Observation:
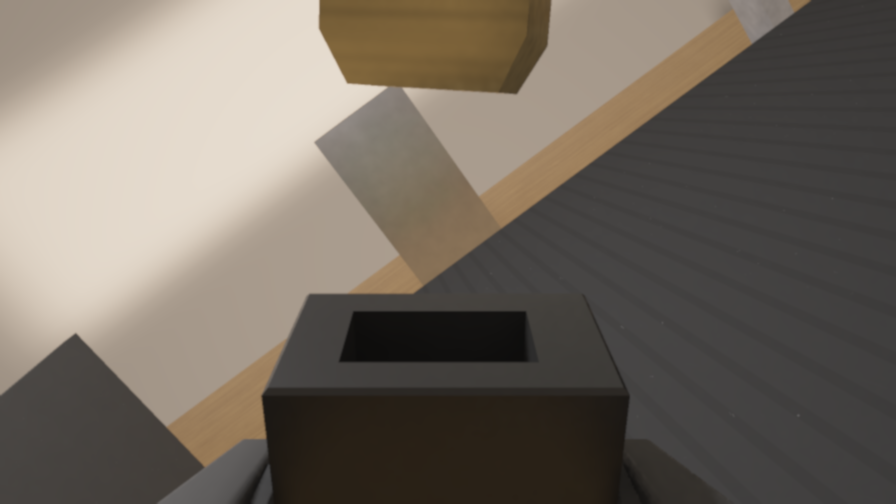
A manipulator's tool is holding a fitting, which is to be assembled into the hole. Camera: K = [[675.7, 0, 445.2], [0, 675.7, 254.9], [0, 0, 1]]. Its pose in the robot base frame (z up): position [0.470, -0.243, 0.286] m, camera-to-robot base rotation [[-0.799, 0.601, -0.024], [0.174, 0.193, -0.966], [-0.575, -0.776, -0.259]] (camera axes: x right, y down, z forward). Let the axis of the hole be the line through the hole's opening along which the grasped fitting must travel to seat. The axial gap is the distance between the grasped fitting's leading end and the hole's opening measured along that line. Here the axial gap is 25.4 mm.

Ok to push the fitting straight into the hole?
Not yet. Swing the fitting's tail end 3° left and 8° to the near side, pivoting on its tip. Roll it 18° counterclockwise, as seen from its tail end. Move the fitting 1 mm to the far side. Then guide it straight in.
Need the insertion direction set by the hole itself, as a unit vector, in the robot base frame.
[0.55, -0.18, -0.82]
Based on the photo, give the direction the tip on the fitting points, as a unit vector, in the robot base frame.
[0.63, -0.05, -0.78]
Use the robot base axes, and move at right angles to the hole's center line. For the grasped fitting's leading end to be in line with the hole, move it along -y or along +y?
-y
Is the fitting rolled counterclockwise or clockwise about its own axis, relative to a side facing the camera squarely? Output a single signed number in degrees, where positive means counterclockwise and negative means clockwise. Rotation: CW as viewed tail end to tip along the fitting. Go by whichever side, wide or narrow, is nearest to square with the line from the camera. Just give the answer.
-19
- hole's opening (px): [439, 334]
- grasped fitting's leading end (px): [434, 89]
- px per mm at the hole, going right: 9.5
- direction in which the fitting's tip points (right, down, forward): [-0.06, 0.97, 0.23]
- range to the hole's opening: 7.1 cm
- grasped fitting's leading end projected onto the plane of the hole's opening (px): [435, 340]
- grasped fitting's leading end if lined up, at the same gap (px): [438, 87]
